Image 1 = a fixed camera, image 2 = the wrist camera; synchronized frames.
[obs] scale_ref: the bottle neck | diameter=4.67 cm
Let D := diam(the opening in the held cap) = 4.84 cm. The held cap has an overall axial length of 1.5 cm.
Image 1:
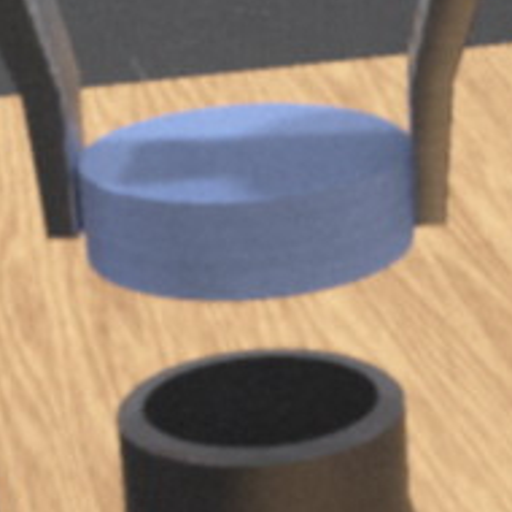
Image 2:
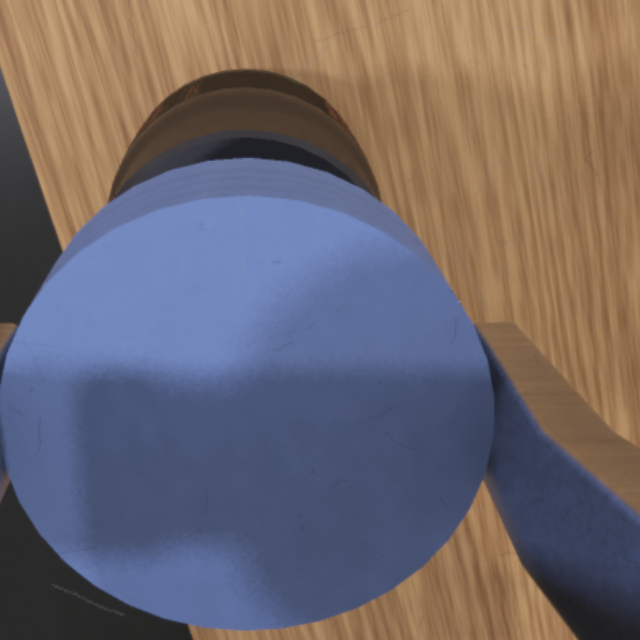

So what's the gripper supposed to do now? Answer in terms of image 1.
It's lined up and straight, so push it straight on.
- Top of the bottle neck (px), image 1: (260, 399)
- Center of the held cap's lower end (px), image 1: (250, 244)
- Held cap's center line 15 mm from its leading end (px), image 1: (244, 152)
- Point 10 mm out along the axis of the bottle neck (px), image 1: (256, 341)
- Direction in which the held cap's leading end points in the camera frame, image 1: [0.06, 0.94, 0.33]
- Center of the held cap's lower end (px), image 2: (245, 364)
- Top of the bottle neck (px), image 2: (244, 283)
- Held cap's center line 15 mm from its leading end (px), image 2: (245, 431)
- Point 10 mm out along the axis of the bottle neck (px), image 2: (244, 309)
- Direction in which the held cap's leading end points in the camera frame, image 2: [0.01, -0.32, 0.95]
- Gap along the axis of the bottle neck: 26.4 mm
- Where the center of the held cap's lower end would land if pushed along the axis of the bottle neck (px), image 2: (245, 283)
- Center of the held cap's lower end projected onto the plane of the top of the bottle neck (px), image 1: (261, 399)

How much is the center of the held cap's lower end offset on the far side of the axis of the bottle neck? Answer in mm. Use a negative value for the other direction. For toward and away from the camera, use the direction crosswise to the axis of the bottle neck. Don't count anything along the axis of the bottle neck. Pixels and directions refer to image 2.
0.0

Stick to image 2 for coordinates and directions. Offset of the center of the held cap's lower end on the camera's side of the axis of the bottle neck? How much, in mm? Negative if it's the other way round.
0.0
